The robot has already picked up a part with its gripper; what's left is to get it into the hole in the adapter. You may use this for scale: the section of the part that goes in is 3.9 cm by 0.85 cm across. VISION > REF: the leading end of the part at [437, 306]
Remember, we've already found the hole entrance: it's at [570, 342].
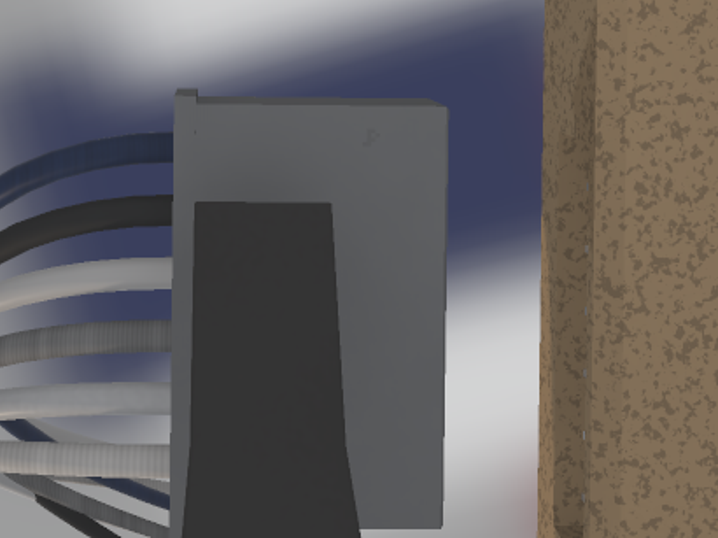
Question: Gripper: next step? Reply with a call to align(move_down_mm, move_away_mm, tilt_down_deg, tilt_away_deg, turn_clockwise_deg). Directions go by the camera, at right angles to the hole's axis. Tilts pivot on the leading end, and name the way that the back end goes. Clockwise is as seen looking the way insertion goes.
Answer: align(3.3, 1.1, 0, 0, 0)
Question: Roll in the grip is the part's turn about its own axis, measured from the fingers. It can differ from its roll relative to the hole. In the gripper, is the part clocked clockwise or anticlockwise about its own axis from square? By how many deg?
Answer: clockwise, 31 deg
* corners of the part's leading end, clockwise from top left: [432, 98], [449, 106], [443, 529], [426, 489]
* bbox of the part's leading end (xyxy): [426, 98, 449, 529]
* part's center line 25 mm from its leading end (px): [176, 304]
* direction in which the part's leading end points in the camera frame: [1.00, 0.01, 0.02]
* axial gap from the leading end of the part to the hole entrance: 12.9 mm
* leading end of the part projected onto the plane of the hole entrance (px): [571, 306]
